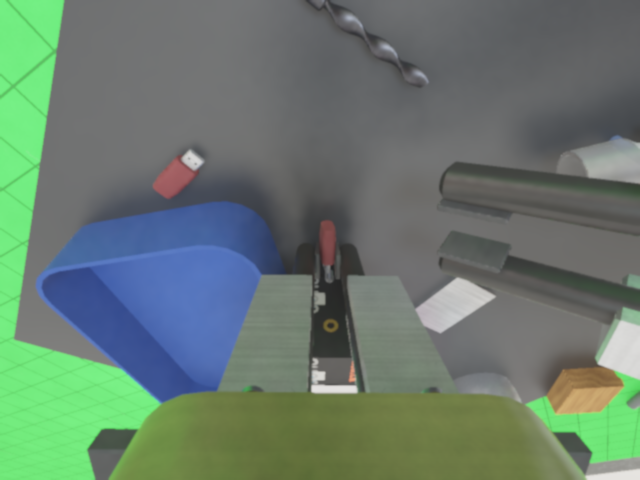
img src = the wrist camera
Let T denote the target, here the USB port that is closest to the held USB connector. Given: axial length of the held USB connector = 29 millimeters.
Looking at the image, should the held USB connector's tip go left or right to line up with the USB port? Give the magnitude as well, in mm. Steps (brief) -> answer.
Leading end at [326, 269], USB port at [329, 275]
Gap along the axis ≈ 4.7 mm
Pushed straight in, it lands at [326, 274]
Its miss has a component of 3.1 px left
Scale that way ≈ 1.75 px/mm
Offset = 3.1 / 1.75 = 1.8 mm
Answer: Right, 1.8 mm

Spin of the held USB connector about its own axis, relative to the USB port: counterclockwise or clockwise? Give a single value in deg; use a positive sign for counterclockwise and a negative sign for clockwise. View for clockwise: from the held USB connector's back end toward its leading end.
12

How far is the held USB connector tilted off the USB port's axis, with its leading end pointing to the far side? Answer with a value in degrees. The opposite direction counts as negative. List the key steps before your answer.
If it were straight, the held USB connector would be seen about 44° from end-on
It's seen about 50° from end-on
Its back end leans 50 - 44 = 6° to the far side, so its leading end points to the near side
Answer: -6

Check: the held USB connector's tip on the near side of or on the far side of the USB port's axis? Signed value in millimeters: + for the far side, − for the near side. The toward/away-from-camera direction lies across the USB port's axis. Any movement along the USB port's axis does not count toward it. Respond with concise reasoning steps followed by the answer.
Leading end at [326, 269], USB port at [329, 275]
Gap along the axis ≈ 4.7 mm
Pushed straight in, it lands at [326, 274]
Its miss has a component of 0.8 px to the far side
Scale that way ≈ 1.28 px/mm
Offset = 0.8 / 1.28 = 0.6 mm
Answer: 0.6

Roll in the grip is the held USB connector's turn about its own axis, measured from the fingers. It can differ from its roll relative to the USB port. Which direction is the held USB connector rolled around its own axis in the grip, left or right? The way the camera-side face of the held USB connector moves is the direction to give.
Right
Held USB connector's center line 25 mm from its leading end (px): [327, 232]
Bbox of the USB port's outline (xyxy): [326, 270, 332, 281]
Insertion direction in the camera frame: [-0.01, 0.76, 0.65]
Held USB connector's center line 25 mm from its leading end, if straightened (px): [327, 235]
